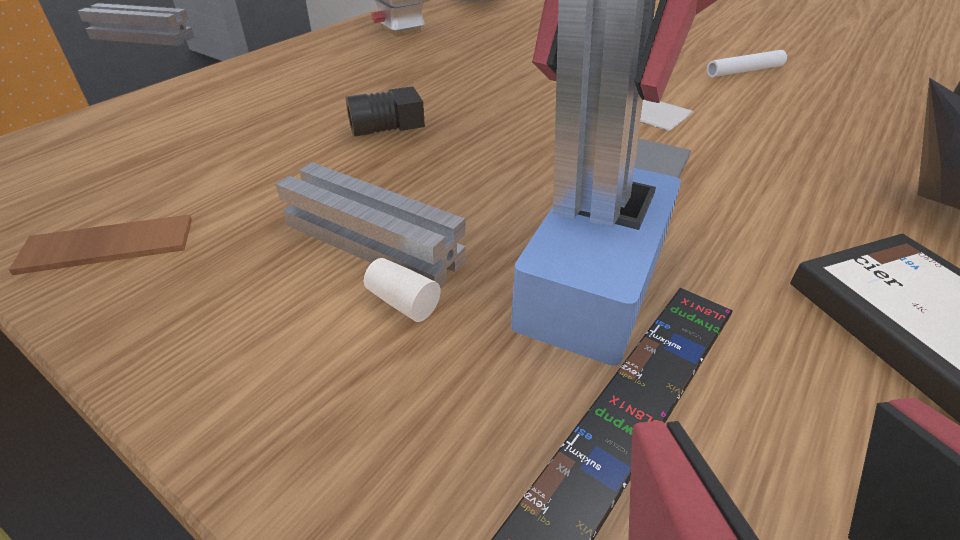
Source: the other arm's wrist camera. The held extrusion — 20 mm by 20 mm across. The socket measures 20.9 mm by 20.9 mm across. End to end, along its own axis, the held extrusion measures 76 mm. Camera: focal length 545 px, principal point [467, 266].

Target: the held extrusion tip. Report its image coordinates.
[592, 205]
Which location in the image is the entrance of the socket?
[613, 195]
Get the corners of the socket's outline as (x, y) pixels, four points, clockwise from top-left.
[592, 174], [650, 187], [636, 218], [574, 203]
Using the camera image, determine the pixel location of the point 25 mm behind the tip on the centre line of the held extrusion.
[597, 135]
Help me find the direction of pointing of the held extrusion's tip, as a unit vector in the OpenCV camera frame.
[0.07, 0.79, 0.61]
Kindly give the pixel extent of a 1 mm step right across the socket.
3.0
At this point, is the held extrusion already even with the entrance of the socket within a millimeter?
Yes
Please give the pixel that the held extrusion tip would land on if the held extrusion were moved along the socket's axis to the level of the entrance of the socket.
[591, 207]
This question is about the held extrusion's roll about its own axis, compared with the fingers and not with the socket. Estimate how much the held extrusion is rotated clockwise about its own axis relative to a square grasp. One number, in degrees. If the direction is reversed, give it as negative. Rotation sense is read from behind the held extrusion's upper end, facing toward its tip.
+3
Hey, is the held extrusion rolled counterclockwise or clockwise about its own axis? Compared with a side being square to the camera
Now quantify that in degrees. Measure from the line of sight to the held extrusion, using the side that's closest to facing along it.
16° clockwise
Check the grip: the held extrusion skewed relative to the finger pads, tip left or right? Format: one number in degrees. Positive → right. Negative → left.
+7
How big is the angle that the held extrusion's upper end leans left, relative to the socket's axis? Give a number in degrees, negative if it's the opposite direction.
+4
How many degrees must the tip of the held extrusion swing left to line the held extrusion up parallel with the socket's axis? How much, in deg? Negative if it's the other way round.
+4
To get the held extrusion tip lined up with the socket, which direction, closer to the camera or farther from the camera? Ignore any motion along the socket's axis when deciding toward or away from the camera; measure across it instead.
Farther
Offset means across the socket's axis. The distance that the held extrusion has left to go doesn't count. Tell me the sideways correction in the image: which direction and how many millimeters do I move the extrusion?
Right, 6.3 mm
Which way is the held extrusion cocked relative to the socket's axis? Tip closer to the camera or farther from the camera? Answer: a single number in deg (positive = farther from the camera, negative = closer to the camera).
-1
